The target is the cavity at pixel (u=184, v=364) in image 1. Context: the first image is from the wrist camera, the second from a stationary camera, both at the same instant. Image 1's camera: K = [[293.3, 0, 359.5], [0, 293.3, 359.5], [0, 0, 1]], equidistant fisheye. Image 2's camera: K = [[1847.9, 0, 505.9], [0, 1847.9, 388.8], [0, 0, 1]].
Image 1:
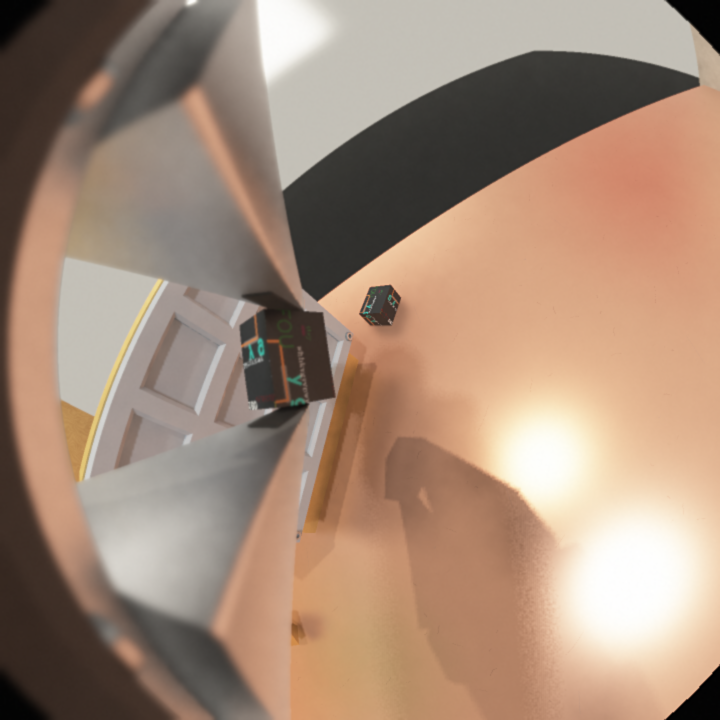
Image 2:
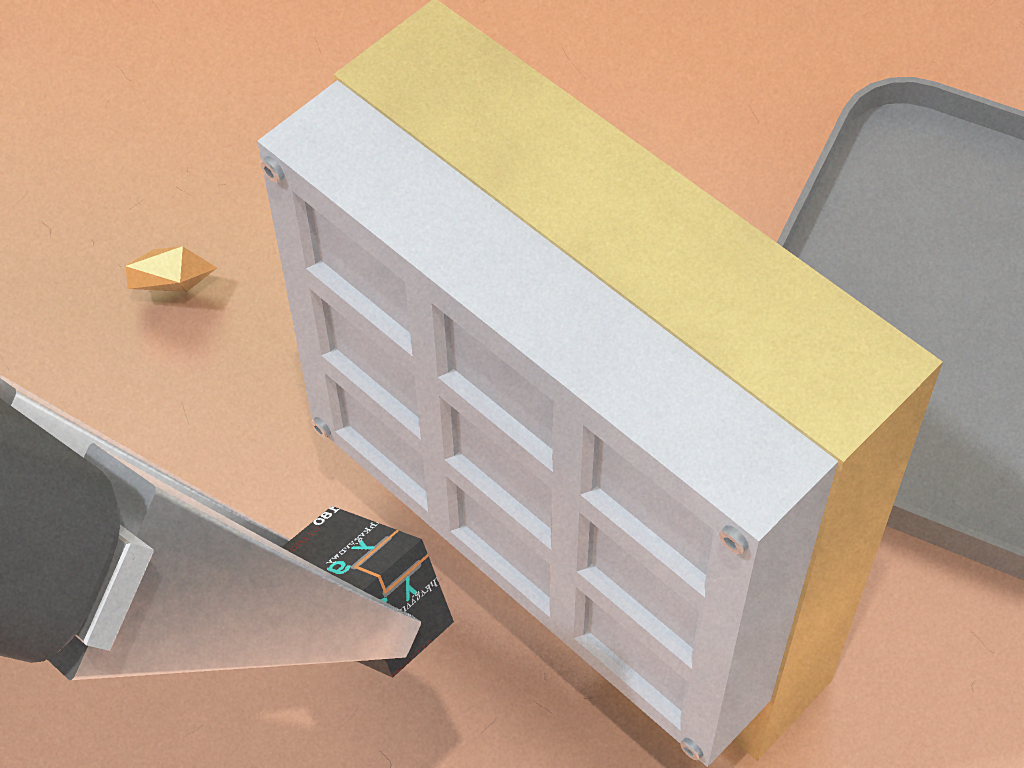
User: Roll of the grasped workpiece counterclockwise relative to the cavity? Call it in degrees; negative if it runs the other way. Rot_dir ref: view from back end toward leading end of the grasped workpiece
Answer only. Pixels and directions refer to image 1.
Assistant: 29

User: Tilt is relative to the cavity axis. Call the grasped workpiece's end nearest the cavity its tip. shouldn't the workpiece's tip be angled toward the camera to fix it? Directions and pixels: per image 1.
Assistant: yes

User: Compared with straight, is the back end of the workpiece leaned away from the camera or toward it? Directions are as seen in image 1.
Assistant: Toward the camera

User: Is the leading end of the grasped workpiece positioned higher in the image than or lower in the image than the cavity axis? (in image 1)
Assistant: Lower

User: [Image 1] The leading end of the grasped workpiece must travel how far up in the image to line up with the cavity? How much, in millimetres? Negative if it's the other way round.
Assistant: 4.5

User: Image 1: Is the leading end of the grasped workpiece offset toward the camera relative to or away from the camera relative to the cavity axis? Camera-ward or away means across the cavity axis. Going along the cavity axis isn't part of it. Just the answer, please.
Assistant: Away

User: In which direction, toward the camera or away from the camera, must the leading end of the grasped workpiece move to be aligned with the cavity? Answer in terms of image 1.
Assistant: Toward

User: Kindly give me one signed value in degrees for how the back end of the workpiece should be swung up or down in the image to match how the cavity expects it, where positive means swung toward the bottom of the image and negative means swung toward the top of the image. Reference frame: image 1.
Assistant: +7°

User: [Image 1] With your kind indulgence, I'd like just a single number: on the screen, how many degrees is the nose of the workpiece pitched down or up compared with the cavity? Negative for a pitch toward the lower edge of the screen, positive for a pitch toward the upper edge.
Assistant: -7°
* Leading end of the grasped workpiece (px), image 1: (272, 365)
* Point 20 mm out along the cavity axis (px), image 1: (199, 362)
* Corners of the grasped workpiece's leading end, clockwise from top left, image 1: (239, 325), (293, 326), (303, 401), (249, 410)
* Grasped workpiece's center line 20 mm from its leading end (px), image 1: (299, 356)
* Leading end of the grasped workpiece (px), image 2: (392, 563)
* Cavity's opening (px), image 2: (493, 388)
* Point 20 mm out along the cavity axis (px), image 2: (433, 441)
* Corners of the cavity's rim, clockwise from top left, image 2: (437, 312), (547, 401), (546, 463), (442, 377)
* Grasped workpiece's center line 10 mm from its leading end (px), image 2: (363, 588)
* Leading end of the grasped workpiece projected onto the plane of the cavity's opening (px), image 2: (516, 450)
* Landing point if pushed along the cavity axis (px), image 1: (224, 369)

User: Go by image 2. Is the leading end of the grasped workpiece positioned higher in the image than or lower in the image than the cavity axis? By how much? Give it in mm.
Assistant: Lower, 15.0 mm

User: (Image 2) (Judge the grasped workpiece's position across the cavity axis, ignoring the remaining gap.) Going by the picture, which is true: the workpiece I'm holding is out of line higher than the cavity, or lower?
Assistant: lower
